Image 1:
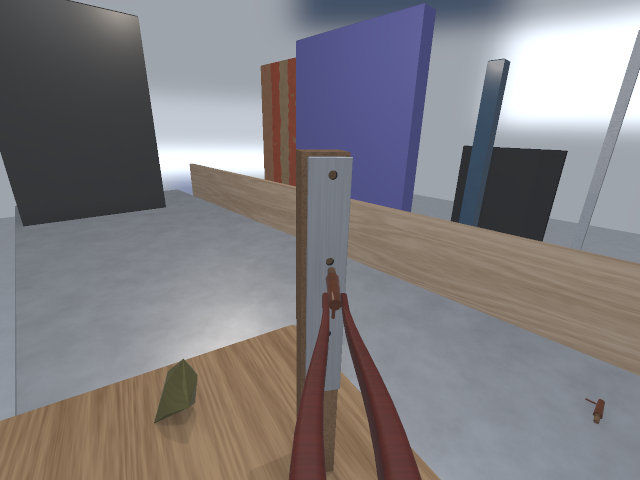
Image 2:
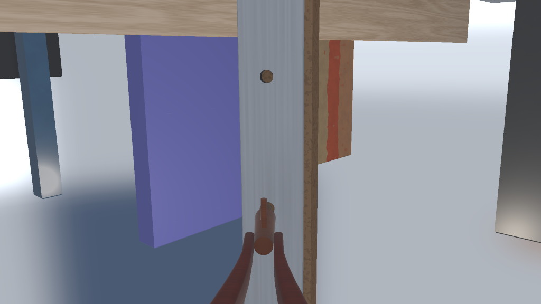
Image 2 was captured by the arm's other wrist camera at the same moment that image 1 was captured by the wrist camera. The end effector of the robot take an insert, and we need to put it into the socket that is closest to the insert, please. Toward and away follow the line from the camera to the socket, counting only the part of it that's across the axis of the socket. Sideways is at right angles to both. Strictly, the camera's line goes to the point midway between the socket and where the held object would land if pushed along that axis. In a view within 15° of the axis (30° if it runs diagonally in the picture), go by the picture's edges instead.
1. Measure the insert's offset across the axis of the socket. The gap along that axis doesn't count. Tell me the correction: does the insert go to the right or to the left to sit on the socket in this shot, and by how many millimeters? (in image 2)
To the left, 1 millimeter

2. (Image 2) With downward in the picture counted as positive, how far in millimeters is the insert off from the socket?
-3 mm

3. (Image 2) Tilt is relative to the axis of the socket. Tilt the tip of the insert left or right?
Right
